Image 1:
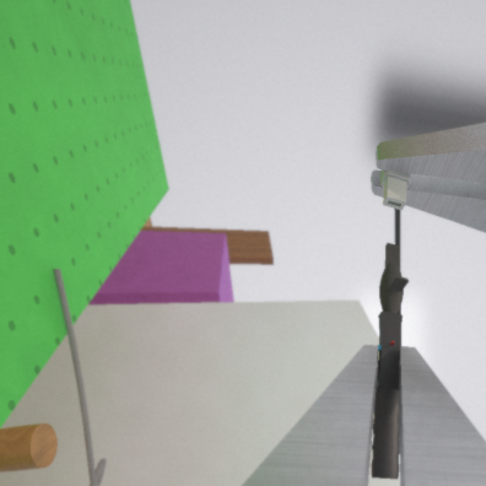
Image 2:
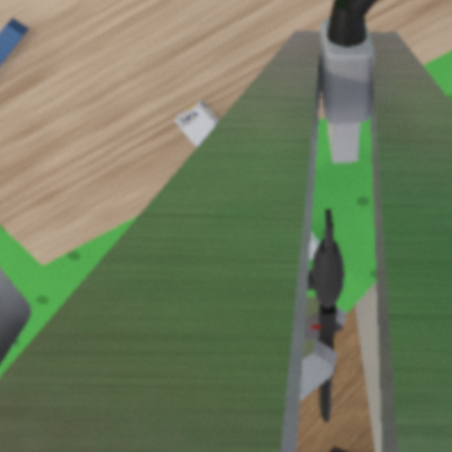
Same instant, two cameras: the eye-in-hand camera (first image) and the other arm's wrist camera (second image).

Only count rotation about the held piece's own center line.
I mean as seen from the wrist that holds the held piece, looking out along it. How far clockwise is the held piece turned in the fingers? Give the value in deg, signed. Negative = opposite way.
19
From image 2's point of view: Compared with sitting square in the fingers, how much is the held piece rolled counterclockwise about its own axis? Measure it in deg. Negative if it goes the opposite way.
19
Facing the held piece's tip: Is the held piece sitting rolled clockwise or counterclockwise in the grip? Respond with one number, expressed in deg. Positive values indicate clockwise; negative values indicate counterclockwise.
-19
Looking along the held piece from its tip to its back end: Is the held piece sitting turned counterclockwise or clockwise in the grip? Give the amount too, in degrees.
19° counterclockwise
